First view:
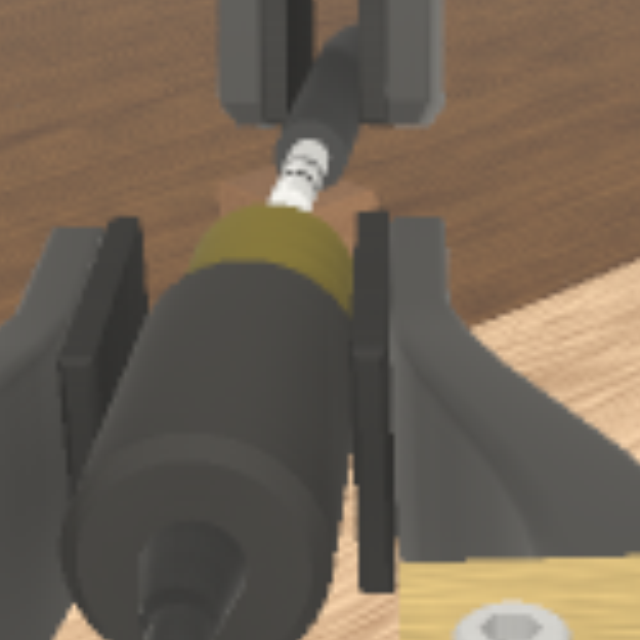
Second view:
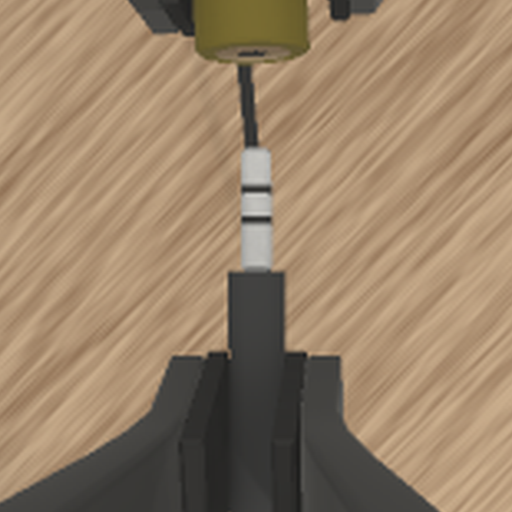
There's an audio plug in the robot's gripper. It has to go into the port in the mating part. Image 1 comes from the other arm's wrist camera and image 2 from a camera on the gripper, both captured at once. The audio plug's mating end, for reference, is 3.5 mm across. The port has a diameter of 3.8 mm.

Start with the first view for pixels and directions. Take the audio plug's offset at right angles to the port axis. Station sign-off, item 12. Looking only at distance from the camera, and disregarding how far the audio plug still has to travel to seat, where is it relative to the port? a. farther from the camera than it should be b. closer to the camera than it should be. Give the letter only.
b

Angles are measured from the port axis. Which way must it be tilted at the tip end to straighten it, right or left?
right
